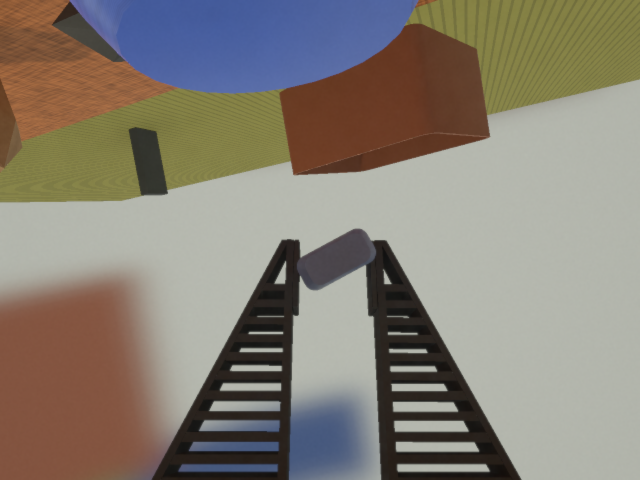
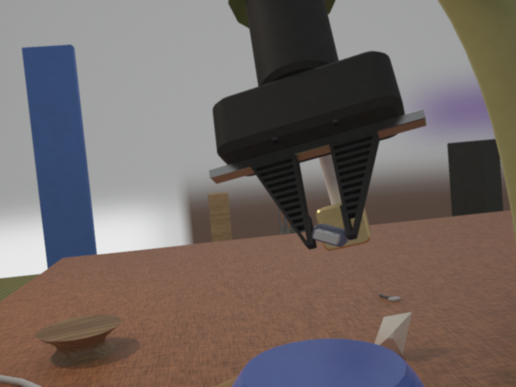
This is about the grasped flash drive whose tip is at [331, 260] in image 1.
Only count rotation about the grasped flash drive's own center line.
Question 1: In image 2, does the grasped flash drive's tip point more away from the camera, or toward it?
Toward
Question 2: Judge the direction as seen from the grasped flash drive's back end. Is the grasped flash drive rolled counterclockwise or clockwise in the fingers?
Counterclockwise
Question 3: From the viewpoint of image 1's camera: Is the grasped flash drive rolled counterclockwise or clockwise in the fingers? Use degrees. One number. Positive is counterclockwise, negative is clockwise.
29
